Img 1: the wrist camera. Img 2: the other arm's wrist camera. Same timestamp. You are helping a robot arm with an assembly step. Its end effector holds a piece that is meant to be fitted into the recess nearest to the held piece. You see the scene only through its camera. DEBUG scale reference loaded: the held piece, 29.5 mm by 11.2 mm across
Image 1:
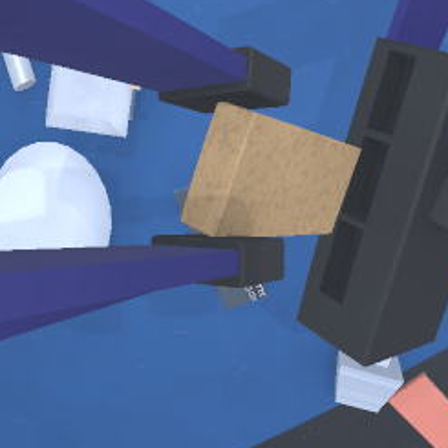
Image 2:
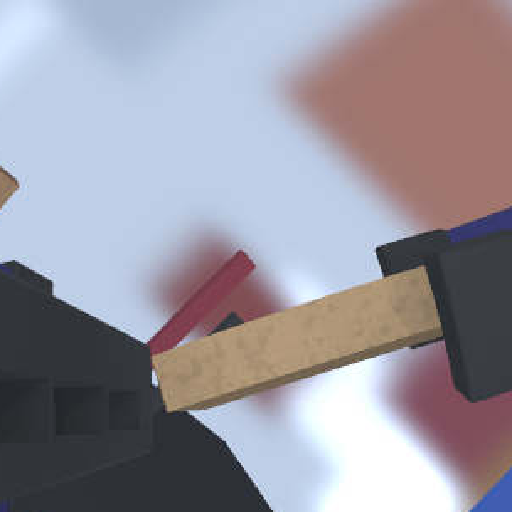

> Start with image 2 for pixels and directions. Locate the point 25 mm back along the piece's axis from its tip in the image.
(289, 350)

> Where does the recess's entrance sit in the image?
(83, 410)

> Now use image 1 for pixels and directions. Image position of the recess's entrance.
(364, 179)

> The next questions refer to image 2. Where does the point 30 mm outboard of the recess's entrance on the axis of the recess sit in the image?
(215, 408)

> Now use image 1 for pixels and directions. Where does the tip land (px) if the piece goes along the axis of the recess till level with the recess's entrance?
(372, 188)

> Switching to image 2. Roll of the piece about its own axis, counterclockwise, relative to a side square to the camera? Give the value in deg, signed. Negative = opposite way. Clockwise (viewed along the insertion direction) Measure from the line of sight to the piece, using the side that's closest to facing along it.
-7

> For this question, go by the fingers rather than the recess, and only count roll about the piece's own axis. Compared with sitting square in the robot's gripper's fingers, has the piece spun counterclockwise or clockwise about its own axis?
Clockwise

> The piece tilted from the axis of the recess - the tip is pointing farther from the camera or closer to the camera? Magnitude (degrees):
7 degrees farther

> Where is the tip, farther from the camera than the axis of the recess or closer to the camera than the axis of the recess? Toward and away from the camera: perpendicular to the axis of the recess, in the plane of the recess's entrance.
Farther

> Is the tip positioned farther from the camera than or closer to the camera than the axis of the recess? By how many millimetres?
2.0 mm farther

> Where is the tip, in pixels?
(180, 386)

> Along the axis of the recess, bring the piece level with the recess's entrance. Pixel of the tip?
(85, 389)

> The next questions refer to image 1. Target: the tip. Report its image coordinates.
(331, 185)

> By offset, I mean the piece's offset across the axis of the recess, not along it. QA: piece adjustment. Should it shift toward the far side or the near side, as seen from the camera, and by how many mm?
Far side, 4.1 mm

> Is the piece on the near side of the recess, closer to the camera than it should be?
Yes
